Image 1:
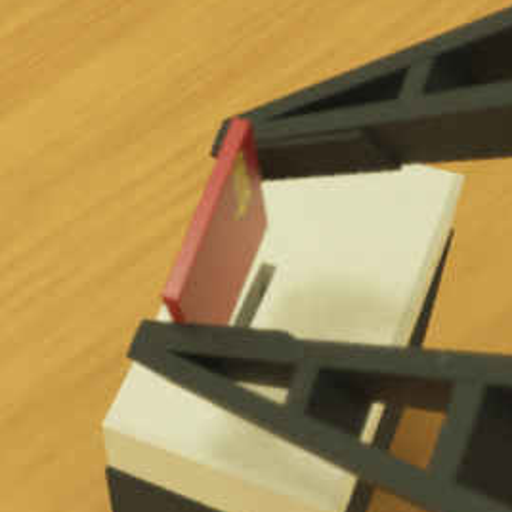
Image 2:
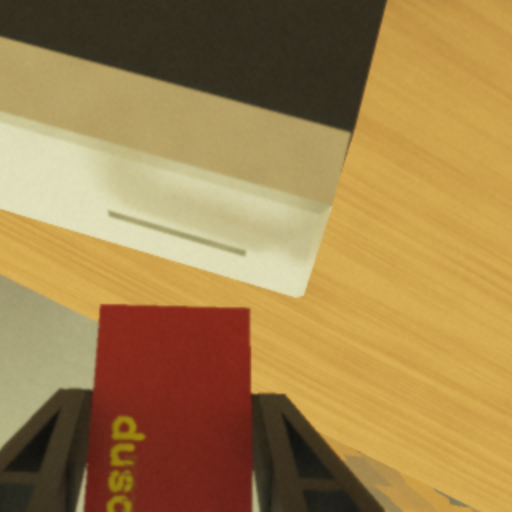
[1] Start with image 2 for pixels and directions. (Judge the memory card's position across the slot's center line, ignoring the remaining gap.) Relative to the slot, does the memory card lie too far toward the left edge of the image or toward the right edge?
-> It lies too far toward the right edge.
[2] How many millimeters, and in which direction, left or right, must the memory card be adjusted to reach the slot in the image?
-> 3.9 mm, left
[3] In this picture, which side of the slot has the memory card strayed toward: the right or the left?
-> It has strayed toward the right.
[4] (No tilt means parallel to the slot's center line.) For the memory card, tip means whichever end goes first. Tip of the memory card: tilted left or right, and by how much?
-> Left by 16.1°
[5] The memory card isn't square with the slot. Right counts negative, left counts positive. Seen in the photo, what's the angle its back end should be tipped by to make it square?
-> 16.1°
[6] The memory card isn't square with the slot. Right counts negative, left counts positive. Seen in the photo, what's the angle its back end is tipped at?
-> -16.1°
